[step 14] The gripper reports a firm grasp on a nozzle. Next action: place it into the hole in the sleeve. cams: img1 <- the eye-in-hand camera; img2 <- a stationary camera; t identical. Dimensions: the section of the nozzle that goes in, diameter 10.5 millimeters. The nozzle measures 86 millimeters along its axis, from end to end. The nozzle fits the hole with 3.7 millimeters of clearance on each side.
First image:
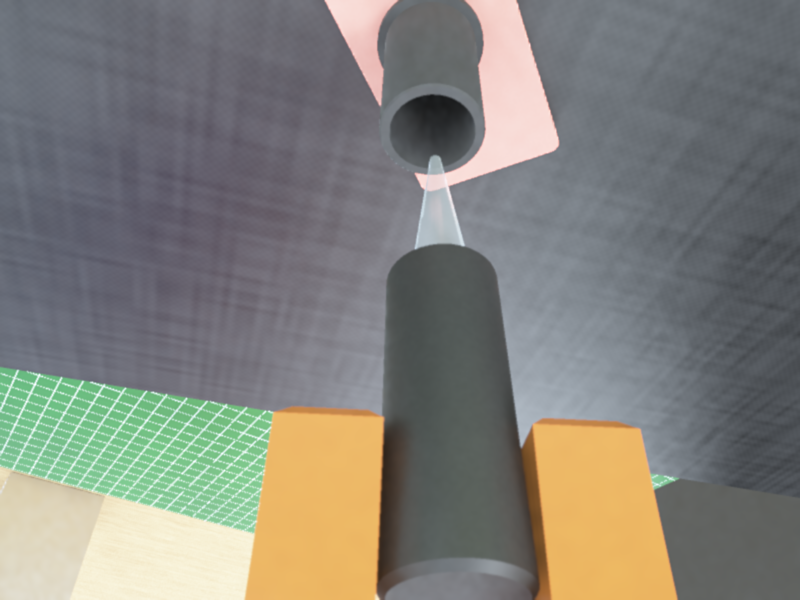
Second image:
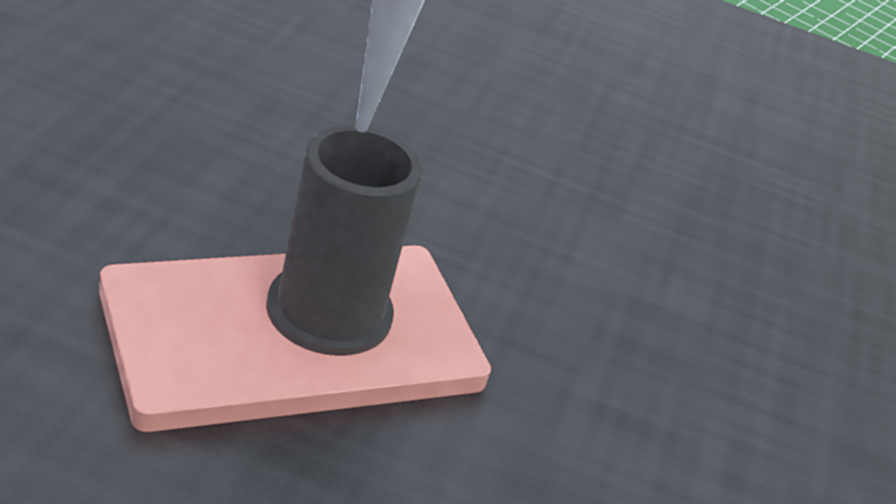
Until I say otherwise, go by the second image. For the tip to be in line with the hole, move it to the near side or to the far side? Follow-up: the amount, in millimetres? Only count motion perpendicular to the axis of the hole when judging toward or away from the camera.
Far side, 0.6 mm
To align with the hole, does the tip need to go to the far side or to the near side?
Far side
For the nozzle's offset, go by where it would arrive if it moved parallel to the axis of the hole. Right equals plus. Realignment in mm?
1.9 mm
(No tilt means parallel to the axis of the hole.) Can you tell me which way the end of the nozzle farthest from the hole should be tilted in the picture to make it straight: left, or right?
Left
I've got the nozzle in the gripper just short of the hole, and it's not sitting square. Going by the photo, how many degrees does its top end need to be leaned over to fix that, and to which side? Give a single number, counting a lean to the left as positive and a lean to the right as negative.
3°
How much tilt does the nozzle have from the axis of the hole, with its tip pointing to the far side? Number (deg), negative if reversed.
+1
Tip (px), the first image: [435, 159]
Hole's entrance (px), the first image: [432, 133]
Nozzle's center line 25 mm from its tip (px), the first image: [439, 239]
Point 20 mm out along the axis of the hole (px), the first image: [433, 194]
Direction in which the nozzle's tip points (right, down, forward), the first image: [0.01, -0.71, 0.70]
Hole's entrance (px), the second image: [365, 158]
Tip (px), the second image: [360, 128]
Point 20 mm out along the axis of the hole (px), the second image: [386, 66]
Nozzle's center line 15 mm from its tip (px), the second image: [380, 60]
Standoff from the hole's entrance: 6.5 mm
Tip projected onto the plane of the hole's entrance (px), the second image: [354, 157]
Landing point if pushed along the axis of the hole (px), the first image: [434, 141]
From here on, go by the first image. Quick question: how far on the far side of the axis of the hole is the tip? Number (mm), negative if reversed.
+2.0
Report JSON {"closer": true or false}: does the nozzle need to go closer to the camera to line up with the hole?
{"closer": true}
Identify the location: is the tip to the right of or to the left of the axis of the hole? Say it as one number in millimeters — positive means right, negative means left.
+0.5
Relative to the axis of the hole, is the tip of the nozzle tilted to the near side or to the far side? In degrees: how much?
Far side, 3°
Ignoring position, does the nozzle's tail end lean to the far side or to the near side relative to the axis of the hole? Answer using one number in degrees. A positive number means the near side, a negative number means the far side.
+3
